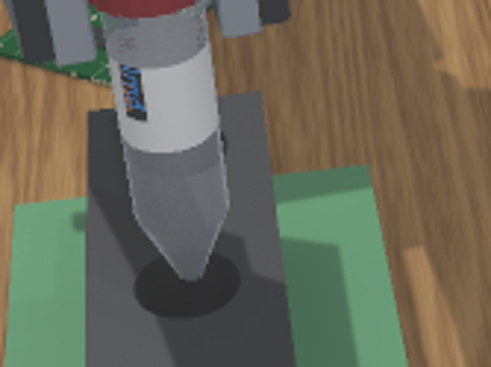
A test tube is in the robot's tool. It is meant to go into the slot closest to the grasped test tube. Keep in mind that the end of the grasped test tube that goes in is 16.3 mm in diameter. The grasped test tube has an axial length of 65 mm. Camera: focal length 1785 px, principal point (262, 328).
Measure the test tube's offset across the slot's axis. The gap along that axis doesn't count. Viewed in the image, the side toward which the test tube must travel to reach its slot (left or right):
Left

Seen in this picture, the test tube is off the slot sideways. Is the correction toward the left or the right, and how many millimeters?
Toward the left, 0.9 mm
